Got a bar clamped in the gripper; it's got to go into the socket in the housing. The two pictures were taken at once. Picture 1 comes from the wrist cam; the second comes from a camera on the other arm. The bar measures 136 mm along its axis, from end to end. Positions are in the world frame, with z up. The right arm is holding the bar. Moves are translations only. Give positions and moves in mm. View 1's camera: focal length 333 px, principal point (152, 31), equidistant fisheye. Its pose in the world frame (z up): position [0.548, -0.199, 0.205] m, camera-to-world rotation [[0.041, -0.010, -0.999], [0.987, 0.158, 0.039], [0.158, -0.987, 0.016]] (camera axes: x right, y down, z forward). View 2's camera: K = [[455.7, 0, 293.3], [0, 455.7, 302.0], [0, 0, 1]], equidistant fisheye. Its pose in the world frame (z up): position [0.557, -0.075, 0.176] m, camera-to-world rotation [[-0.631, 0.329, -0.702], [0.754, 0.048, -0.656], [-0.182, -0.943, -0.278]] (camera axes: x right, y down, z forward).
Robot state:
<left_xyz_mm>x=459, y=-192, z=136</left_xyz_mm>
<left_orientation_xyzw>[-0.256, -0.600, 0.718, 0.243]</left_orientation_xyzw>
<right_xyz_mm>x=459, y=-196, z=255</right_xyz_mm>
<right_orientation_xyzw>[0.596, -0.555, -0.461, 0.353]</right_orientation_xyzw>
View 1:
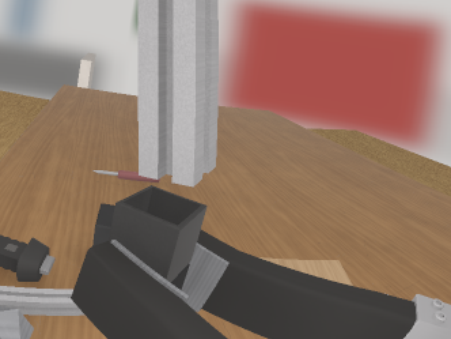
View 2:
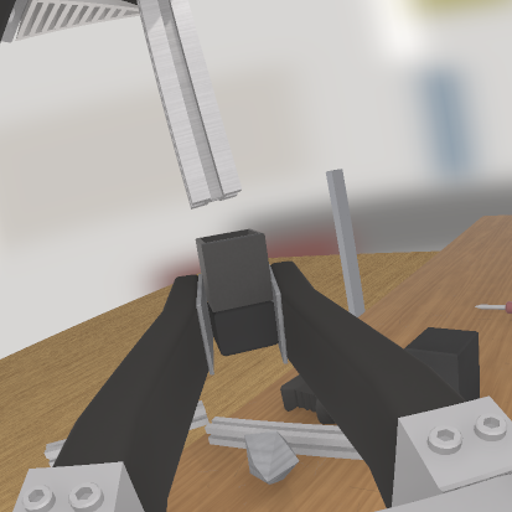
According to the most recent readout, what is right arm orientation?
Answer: [0.596, -0.555, -0.461, 0.353]
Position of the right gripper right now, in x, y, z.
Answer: x=459, y=-196, z=255
